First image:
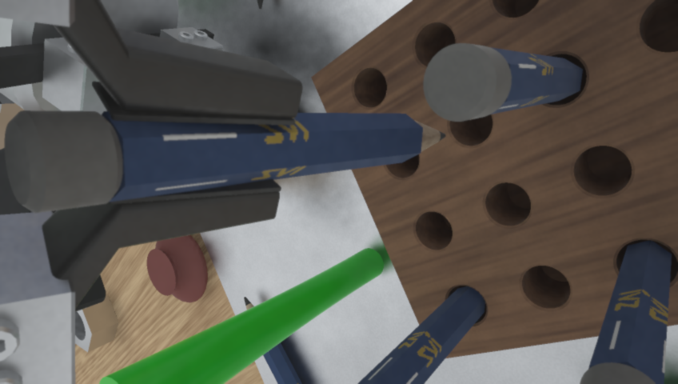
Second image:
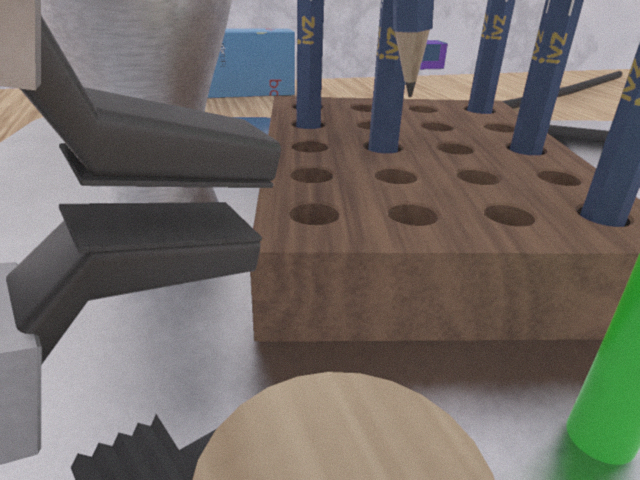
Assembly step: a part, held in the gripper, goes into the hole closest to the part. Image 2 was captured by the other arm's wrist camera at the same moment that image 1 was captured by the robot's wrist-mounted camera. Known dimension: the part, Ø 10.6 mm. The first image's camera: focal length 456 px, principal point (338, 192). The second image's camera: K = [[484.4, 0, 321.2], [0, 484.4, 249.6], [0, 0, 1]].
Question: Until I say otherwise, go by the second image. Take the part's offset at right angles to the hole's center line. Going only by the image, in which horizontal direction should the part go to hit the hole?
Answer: Leftward

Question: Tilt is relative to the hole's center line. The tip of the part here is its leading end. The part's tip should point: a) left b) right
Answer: a

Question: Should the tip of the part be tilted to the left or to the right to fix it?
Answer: The tip should be tilted to the left.

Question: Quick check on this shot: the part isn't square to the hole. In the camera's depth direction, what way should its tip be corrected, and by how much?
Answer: Toward the camera, 4°

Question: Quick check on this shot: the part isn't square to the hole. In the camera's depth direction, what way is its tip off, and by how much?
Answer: Away from the camera, 4°

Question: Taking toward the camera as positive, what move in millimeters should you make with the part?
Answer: 1.6 mm

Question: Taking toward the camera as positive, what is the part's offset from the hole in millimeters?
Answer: -1.6 mm

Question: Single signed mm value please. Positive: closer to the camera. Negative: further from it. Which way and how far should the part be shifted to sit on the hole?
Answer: 1.6
